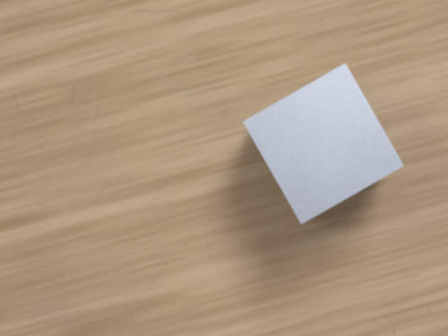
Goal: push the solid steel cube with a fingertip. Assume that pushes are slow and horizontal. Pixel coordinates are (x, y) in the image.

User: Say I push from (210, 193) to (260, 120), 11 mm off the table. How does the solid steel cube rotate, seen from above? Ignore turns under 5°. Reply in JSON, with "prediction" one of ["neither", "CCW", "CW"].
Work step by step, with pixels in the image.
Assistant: In the image, it goes mostly up.
The center of mass is at (319, 146).
The push's line passes left of the center of mass.
Pushing up, left of the center of mass, turns it clockwise.
Answer: {"prediction": "CW"}
